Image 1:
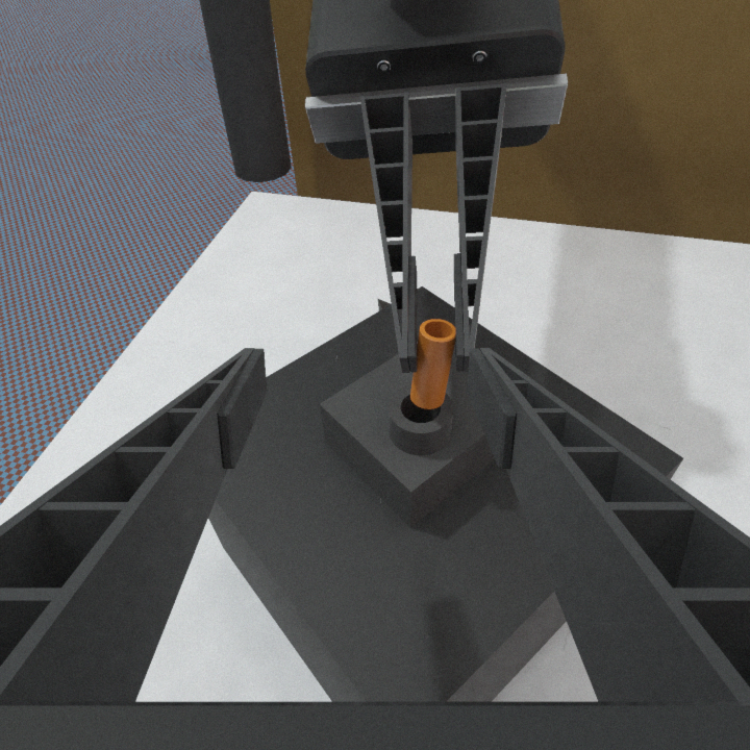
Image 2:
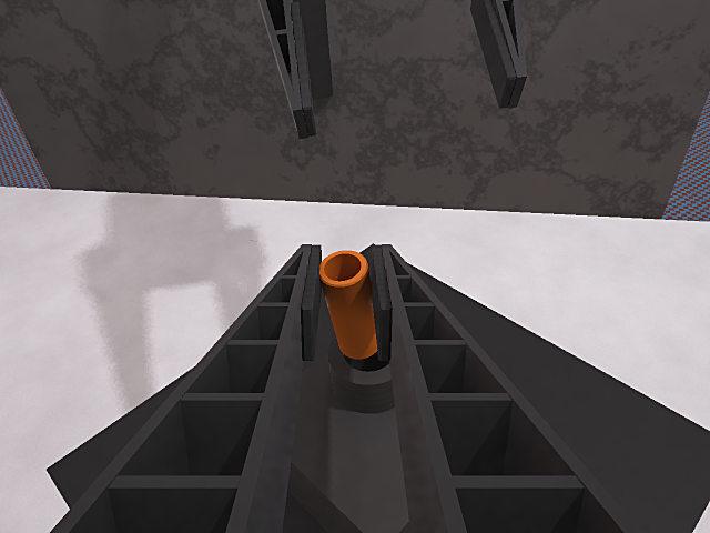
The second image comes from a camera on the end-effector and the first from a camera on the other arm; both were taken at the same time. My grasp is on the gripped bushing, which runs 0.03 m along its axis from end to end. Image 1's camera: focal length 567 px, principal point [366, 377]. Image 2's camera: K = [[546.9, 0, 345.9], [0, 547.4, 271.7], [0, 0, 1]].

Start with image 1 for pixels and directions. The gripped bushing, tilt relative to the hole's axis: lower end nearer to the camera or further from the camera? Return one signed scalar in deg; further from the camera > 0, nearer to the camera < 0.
-6

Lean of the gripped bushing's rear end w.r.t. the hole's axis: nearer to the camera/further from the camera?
Further

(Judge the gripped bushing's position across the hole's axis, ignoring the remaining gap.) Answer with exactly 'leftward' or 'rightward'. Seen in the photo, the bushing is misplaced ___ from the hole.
rightward

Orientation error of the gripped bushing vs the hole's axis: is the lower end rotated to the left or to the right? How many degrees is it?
Left, 5°

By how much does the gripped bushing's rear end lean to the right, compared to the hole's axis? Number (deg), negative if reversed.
5

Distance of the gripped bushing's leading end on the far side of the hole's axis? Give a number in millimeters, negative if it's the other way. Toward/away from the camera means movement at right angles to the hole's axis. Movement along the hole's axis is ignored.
0.5
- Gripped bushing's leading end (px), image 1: [427, 397]
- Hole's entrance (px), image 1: [420, 407]
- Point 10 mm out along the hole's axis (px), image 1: [421, 388]
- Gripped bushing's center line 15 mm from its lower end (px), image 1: [432, 364]
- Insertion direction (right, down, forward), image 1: [0.04, 0.68, 0.73]
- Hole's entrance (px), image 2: [368, 351]
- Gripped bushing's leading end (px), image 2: [360, 340]
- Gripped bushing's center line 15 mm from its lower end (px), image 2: [351, 306]
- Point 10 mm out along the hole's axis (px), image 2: [367, 327]
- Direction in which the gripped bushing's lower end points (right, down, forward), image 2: [0.16, 0.67, 0.72]
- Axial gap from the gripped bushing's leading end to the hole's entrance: 5.1 mm
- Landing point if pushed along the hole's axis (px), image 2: [361, 353]
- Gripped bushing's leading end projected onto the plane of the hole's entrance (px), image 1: [426, 406]
